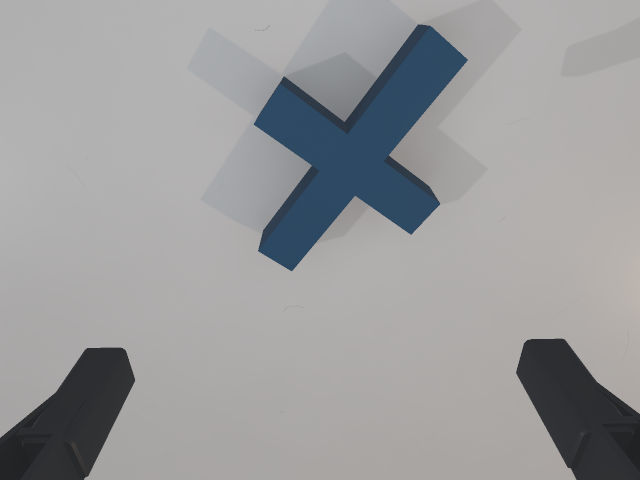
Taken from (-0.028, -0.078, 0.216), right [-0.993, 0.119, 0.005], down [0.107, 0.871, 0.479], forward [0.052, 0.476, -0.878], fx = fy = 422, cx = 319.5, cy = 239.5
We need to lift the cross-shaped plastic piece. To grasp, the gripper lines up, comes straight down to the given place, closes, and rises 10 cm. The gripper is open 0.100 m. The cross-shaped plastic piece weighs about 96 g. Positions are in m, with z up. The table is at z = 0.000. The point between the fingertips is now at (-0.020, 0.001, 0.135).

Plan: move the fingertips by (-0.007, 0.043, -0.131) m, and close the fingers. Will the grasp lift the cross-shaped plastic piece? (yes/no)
no

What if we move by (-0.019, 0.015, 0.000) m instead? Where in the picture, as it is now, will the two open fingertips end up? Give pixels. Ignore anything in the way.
(216, 399) and (583, 392)

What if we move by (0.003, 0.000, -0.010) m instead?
(133, 338) and (491, 331)

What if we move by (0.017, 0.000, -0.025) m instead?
(110, 310) and (430, 304)

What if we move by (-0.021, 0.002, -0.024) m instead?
(228, 306) and (553, 300)
